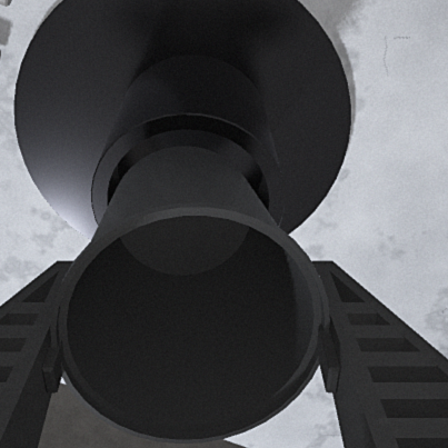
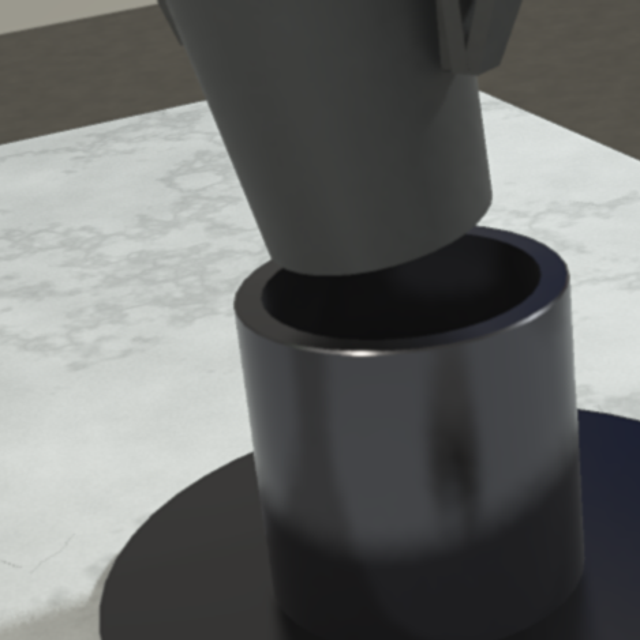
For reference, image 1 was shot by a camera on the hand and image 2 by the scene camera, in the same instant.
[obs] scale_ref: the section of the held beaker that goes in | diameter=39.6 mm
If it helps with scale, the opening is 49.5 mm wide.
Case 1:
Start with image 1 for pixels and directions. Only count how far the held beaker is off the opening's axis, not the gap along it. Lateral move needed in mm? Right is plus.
1.1 mm
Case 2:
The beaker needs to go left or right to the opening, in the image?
Right
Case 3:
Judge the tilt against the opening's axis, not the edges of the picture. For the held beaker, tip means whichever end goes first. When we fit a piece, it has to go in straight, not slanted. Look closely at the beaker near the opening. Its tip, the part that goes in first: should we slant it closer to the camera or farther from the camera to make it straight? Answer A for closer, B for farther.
A
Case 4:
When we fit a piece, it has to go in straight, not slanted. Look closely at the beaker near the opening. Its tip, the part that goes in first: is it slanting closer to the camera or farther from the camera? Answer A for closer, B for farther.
B
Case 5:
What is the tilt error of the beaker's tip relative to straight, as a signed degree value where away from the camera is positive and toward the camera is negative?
+9°
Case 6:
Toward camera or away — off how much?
5.1 mm toward the camera.
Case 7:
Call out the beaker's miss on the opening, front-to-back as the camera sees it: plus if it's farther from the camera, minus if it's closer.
-5.1 mm
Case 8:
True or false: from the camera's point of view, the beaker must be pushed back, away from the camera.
True
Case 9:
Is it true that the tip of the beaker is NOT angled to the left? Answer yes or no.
no
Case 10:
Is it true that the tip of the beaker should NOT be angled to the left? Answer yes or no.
yes
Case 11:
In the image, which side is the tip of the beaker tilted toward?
Left
